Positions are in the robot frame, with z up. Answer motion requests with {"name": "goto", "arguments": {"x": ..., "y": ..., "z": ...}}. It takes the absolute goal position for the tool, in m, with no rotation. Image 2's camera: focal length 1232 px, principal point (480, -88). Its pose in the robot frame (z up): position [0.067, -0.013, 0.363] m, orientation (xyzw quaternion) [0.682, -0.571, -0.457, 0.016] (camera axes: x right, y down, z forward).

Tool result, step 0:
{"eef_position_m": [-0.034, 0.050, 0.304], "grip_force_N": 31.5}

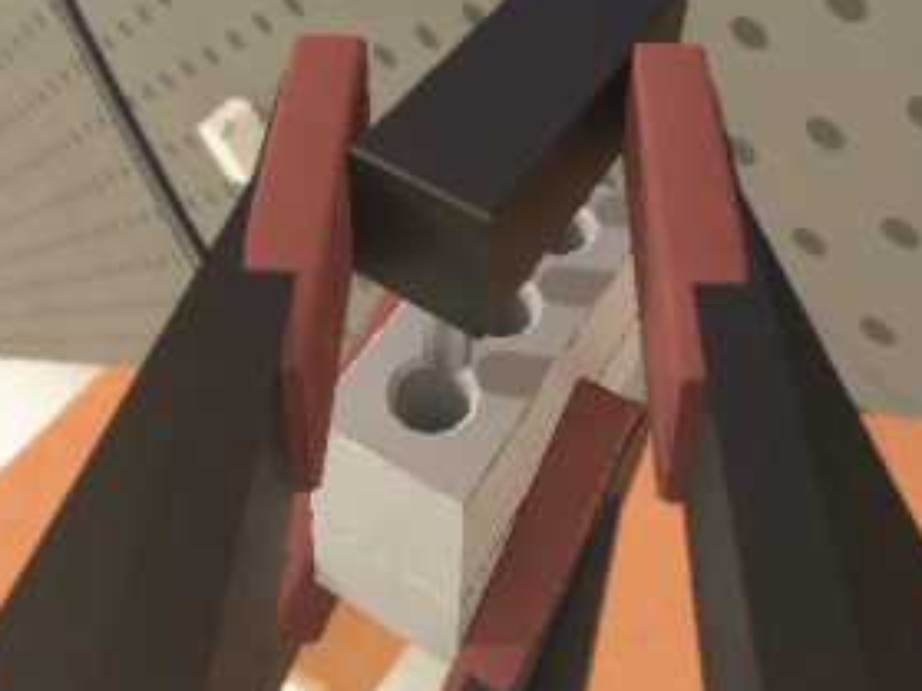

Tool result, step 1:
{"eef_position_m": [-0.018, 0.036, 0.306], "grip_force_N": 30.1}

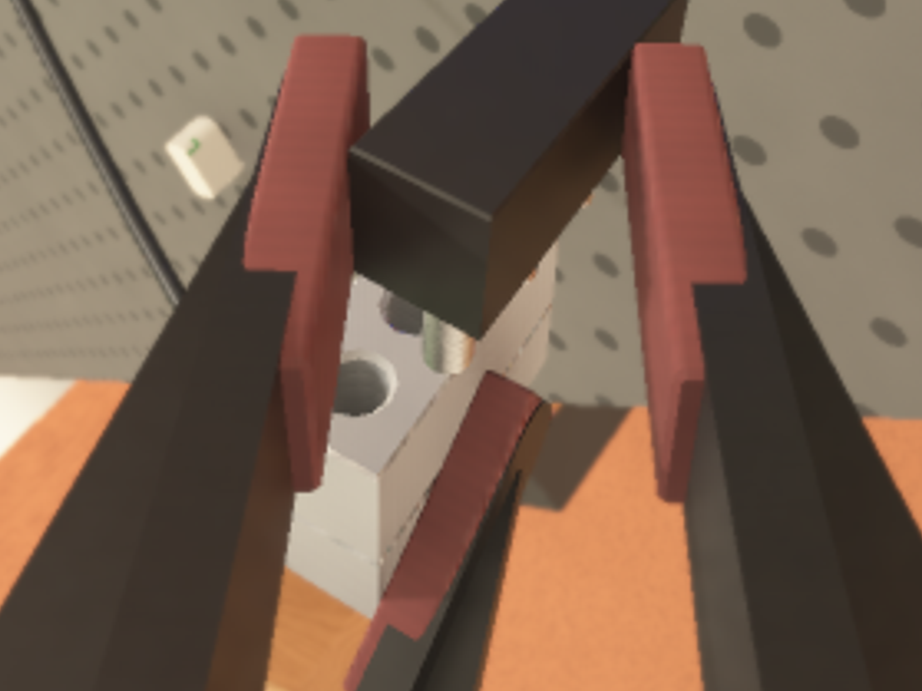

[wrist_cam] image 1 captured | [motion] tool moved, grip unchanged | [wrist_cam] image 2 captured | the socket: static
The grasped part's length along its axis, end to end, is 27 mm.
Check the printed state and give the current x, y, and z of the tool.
[-0.018, 0.036, 0.306]
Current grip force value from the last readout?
30.1 N
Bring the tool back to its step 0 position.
{"name": "goto", "arguments": {"x": -0.034, "y": 0.050, "z": 0.304}}
